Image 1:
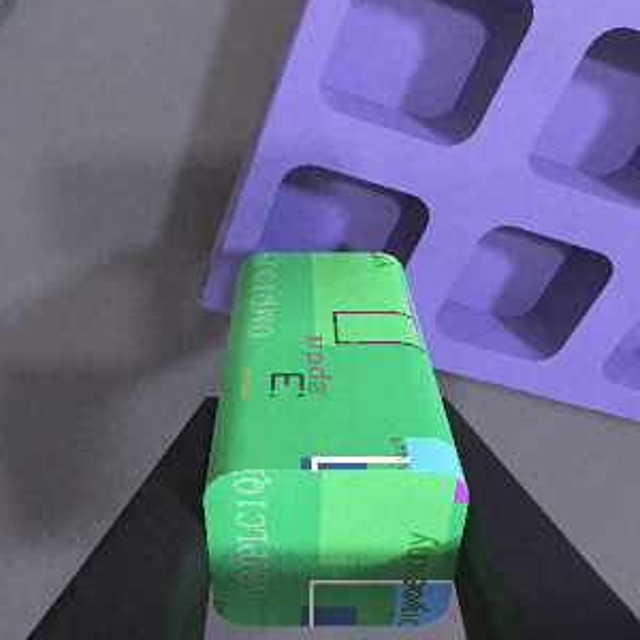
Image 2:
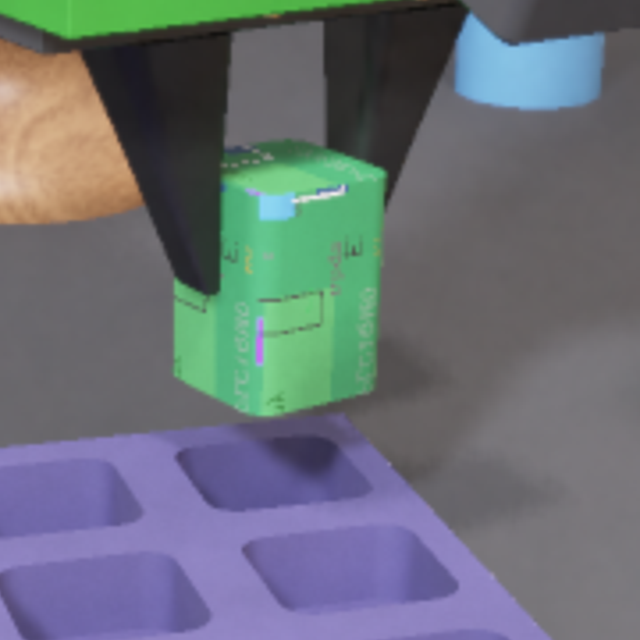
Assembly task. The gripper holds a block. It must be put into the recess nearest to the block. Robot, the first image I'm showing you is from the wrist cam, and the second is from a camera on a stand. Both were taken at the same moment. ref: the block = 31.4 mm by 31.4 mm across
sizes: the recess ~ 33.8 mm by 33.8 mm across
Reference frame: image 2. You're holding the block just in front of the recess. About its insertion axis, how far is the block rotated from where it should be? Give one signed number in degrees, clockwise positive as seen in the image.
-19°

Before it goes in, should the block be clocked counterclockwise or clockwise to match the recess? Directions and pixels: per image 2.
clockwise

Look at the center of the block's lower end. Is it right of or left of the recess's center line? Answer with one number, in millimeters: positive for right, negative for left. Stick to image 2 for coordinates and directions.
0.1

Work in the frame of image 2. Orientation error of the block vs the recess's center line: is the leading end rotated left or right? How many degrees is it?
left, 1 deg

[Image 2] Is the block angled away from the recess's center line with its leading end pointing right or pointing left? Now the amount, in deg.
left, 1 deg

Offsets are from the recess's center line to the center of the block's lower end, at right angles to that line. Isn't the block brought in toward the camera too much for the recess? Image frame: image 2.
No
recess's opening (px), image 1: (337, 244)
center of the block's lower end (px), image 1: (319, 319)
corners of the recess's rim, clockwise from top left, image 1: (290, 157), (439, 203), (378, 320), (241, 283)
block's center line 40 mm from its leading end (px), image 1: (332, 536)
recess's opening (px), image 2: (272, 472)
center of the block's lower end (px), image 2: (274, 379)
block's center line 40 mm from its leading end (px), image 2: (279, 178)
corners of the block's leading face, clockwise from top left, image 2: (163, 370), (289, 342), (386, 388), (257, 419)
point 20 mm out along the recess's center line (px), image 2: (273, 376)
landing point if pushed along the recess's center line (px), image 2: (273, 457)
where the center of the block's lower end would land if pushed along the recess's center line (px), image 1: (315, 267)

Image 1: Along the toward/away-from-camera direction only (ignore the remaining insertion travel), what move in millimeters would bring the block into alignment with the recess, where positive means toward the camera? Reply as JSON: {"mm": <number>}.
{"mm": 5.5}

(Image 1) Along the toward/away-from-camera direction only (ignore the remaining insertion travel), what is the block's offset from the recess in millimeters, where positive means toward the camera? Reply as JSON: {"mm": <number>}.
{"mm": -5.5}
